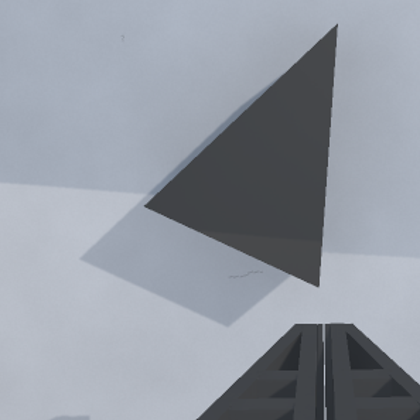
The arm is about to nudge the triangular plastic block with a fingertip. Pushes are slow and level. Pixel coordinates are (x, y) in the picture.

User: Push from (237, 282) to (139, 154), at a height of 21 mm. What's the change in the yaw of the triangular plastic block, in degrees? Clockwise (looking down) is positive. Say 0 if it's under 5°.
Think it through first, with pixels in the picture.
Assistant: In the picture, it goes mostly up.
The center of mass is at (271, 166).
The push's line passes left of the center of mass.
Pushing up, left of the center of mass, turns it clockwise.
Answer: 24
